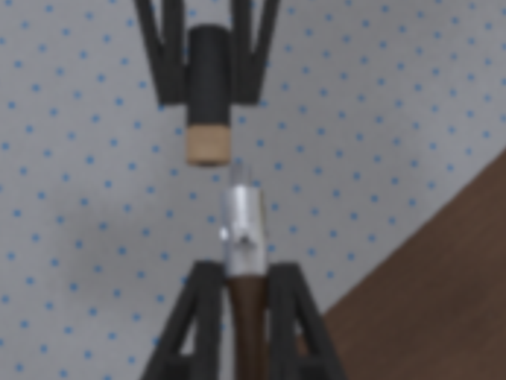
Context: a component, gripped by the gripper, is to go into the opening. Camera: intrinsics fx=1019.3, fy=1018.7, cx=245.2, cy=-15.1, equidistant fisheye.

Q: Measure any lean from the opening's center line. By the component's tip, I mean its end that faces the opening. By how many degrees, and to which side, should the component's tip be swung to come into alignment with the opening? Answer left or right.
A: 2.8 degrees, right
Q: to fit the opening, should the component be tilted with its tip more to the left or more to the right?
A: right
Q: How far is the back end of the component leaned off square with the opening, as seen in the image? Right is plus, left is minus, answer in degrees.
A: 2.8°
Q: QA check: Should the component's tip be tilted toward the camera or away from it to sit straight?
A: The tip should be tilted 11.9° toward the camera.
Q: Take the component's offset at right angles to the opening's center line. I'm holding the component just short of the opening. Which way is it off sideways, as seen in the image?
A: Right.
